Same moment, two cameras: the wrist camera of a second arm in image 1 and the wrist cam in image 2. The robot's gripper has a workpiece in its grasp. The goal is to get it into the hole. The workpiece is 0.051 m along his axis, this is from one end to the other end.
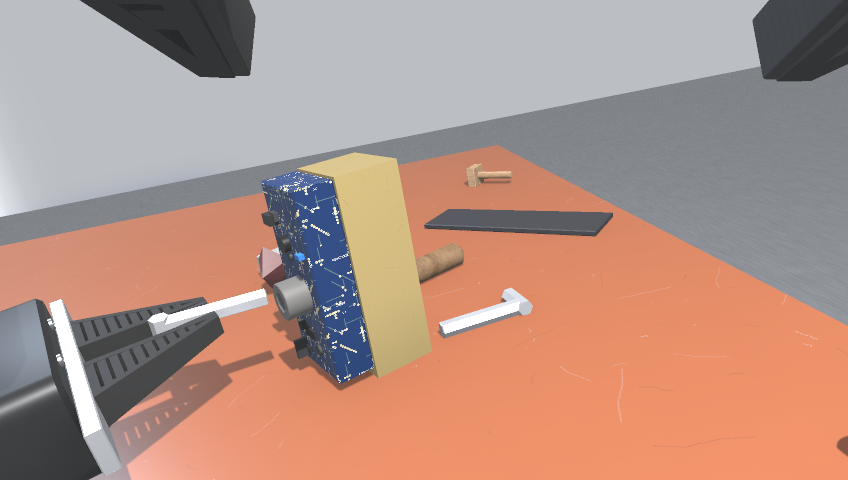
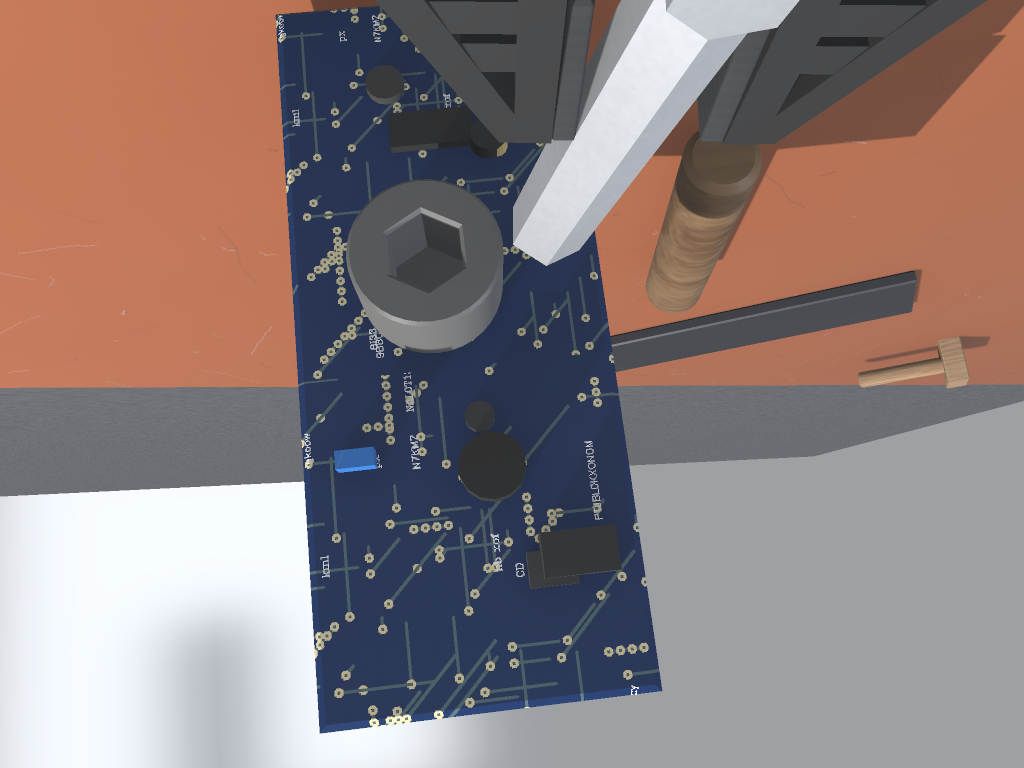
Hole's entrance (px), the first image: [280, 302]
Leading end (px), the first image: [266, 296]
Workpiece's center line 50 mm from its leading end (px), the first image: [152, 328]
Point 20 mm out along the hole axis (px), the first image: [237, 319]
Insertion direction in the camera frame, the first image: [0.82, -0.32, 0.49]
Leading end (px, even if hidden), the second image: [544, 230]
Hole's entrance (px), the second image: [424, 249]
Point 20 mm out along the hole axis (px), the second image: [407, 165]
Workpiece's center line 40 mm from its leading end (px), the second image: [691, 1]
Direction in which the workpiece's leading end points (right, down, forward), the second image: [-0.22, 0.23, 0.95]
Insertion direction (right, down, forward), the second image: [-0.02, 0.24, 0.97]
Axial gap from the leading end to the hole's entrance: 1.8 mm
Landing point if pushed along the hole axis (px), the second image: [544, 237]
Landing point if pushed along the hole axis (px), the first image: [270, 295]
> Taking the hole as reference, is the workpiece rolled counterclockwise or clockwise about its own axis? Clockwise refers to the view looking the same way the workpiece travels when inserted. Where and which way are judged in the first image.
Clockwise
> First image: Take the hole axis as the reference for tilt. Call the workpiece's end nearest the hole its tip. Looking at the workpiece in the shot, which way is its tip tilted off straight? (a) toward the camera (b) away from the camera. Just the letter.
a
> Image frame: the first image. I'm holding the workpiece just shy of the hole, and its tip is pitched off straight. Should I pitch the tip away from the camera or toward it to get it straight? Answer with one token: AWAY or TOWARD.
AWAY
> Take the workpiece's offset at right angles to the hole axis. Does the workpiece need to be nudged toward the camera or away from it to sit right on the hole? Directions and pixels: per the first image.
Toward it
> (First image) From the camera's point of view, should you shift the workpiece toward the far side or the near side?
The near side
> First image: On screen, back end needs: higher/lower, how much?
Lower, 6°
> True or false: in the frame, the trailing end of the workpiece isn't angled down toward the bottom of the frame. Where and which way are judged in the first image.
True
